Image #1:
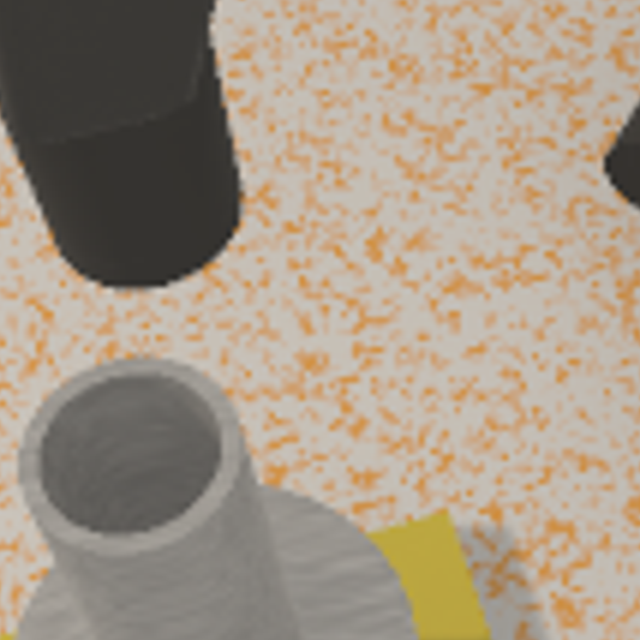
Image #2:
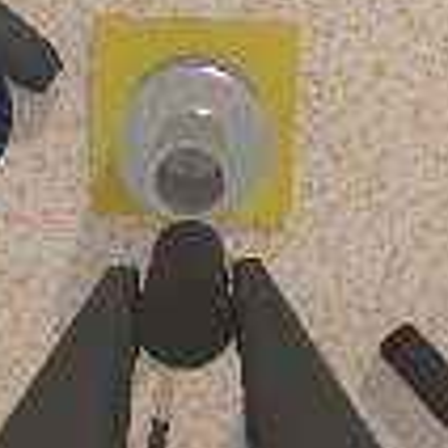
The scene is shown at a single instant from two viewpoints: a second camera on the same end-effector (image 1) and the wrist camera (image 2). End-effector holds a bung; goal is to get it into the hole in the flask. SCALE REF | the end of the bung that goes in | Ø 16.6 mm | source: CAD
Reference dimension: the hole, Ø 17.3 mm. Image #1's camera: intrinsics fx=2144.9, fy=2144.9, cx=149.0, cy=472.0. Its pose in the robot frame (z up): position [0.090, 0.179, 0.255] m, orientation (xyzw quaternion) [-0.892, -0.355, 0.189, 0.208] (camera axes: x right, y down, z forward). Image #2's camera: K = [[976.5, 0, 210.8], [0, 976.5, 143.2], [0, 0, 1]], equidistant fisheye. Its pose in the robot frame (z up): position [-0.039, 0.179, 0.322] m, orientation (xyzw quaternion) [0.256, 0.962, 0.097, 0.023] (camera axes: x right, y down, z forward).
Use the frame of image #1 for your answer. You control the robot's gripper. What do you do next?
Move the bung 8 mm to the left. Then push it straight in.
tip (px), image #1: (147, 210)
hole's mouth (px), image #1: (129, 452)
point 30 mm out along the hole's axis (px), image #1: (55, 260)
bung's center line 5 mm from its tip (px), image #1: (134, 170)
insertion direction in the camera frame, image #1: [0.19, 0.51, 0.84]
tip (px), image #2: (188, 254)
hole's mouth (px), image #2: (189, 181)
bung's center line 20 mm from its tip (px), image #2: (187, 286)
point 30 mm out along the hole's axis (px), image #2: (187, 214)
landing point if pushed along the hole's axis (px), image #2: (191, 214)
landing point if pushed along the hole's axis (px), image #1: (213, 422)
